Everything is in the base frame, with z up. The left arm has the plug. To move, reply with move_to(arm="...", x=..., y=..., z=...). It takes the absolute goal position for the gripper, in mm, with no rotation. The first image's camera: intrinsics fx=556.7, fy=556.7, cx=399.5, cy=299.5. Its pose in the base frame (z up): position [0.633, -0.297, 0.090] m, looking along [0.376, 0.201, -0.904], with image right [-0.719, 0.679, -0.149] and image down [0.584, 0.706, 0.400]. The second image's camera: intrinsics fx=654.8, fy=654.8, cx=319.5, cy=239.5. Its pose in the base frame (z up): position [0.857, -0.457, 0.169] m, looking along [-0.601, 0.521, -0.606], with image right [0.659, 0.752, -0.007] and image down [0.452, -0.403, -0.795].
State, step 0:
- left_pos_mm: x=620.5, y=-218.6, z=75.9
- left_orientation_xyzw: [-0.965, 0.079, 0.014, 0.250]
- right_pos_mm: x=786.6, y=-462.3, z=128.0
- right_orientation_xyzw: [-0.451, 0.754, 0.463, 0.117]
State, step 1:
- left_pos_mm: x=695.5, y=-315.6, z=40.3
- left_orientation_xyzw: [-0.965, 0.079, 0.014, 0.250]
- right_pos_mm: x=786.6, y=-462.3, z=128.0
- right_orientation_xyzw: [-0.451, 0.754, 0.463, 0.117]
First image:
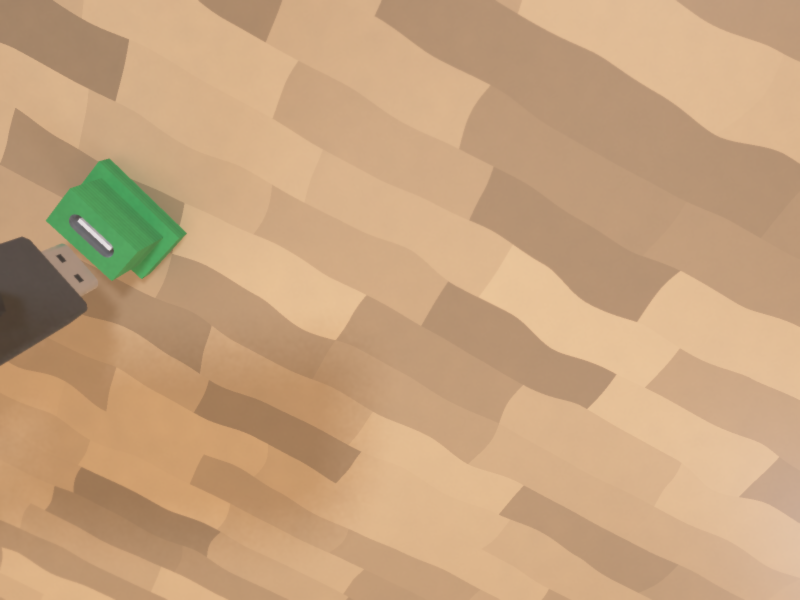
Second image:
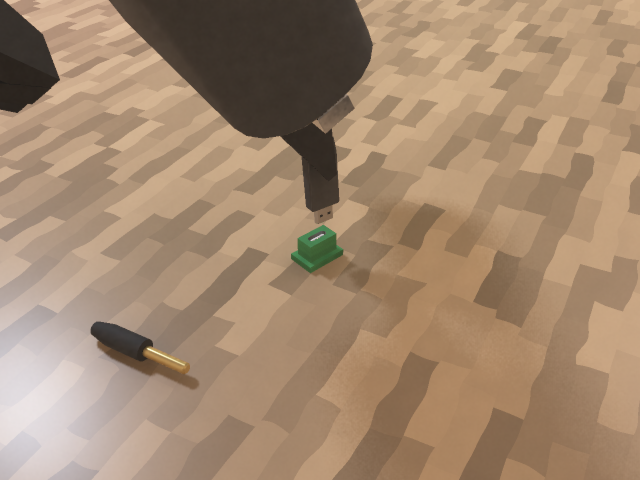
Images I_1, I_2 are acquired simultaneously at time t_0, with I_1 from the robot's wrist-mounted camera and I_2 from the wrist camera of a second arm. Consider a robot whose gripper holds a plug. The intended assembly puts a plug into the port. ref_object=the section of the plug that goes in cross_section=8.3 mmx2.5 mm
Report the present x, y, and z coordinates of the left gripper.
x=695.5, y=-315.6, z=40.3
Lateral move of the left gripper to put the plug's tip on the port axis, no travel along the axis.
move_to(arm="left", x=694.9, y=-318.8, z=40.3)
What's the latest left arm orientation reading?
[-0.965, 0.079, 0.014, 0.250]
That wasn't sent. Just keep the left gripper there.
move_to(arm="left", x=695.5, y=-315.6, z=40.3)
